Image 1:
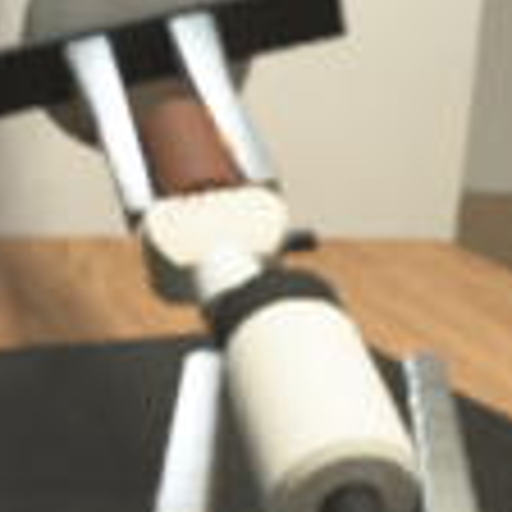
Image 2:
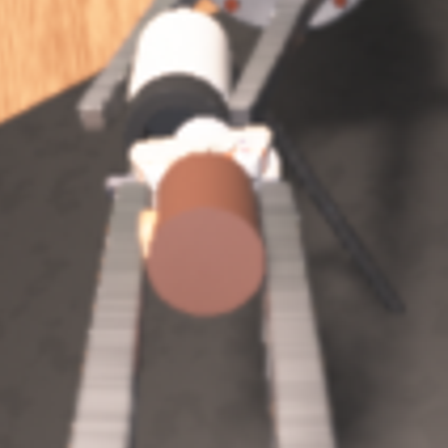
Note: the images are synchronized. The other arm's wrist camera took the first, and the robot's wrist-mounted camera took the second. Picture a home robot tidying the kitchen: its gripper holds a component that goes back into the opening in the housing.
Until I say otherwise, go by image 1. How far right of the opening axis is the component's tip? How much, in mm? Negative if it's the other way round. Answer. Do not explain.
-5.3

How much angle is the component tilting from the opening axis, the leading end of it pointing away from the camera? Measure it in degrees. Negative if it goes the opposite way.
10

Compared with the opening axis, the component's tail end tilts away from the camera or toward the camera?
toward
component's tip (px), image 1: (236, 311)
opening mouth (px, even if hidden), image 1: (277, 322)
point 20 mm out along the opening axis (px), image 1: (252, 257)
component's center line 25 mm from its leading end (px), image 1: (205, 215)
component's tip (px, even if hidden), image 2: (205, 149)
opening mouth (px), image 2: (176, 138)
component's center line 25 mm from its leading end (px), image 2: (205, 197)
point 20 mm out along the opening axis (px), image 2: (172, 192)
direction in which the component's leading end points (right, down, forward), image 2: [0.02, -0.18, 0.98]
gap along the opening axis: 5.0 mm
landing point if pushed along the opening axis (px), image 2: (206, 136)
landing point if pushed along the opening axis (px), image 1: (242, 328)
